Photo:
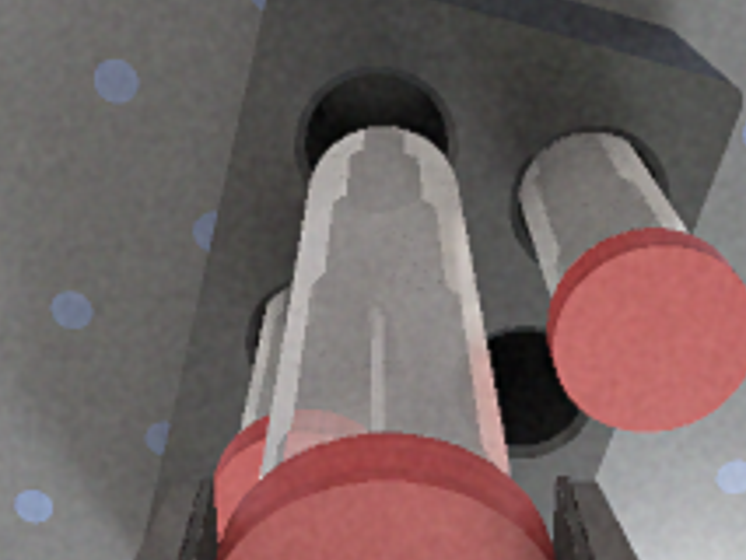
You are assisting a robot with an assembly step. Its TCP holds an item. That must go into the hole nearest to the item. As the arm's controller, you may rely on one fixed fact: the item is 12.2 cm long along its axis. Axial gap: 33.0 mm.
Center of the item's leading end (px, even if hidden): (383, 199)
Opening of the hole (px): (376, 147)
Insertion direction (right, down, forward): [-0.01, -0.42, 0.91]
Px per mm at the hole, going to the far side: 4.9
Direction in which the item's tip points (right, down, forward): [-0.01, -0.42, 0.91]
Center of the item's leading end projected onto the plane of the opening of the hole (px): (383, 147)

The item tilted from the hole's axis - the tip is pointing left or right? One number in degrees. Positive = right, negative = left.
0

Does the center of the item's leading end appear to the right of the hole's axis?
Yes

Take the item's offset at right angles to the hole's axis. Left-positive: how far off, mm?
-1.4 mm
